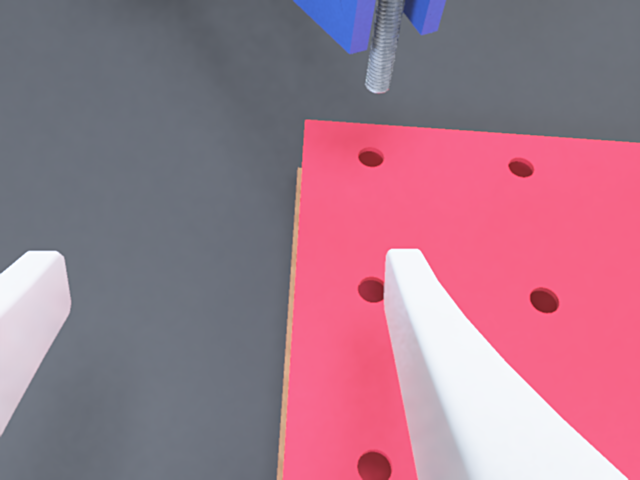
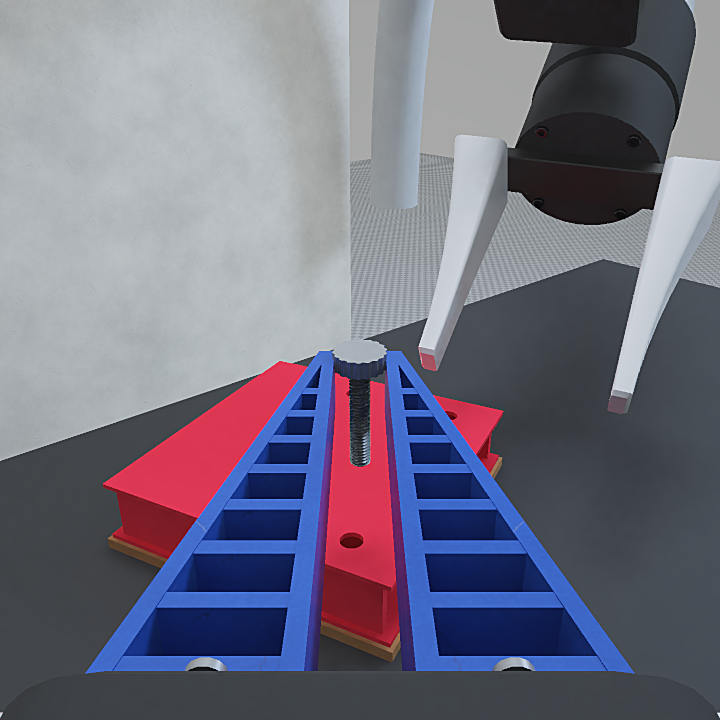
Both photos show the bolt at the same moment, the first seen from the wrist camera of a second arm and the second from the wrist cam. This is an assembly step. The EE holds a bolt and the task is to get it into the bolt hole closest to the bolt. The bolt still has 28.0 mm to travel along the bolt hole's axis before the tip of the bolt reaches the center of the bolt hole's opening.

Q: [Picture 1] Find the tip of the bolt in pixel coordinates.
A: (377, 85)
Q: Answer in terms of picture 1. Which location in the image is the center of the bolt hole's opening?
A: (371, 157)
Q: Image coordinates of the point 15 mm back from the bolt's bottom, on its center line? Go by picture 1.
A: (385, 33)
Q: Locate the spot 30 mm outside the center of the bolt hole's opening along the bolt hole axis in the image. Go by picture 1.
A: (387, 75)
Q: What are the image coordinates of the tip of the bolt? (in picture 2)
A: (360, 461)
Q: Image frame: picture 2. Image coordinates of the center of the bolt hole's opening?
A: (351, 540)
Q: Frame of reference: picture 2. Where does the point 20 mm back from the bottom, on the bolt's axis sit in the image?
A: (359, 400)
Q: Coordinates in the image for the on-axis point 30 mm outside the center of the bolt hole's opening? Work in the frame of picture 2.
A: (350, 456)
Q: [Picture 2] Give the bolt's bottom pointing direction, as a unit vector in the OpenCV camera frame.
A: [0.00, 0.89, 0.46]
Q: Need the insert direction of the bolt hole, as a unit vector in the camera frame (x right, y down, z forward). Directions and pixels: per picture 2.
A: [0.00, 0.91, 0.42]
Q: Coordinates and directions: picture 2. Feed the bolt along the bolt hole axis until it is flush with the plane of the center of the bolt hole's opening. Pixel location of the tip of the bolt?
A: (360, 539)
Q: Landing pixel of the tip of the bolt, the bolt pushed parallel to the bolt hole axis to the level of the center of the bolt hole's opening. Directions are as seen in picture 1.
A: (363, 161)
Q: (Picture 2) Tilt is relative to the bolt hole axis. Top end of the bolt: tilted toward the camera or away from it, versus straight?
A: Toward
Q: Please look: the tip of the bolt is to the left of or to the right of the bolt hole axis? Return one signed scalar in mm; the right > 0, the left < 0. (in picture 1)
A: -2
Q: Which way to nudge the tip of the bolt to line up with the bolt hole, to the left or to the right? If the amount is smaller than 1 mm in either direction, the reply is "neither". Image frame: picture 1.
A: Right
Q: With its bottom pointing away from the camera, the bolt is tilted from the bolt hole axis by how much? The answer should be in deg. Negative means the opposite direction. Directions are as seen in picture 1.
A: -1.7
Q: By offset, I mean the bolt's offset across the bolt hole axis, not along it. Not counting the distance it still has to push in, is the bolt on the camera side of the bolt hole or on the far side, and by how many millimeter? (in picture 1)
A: On the camera side, 2 mm.
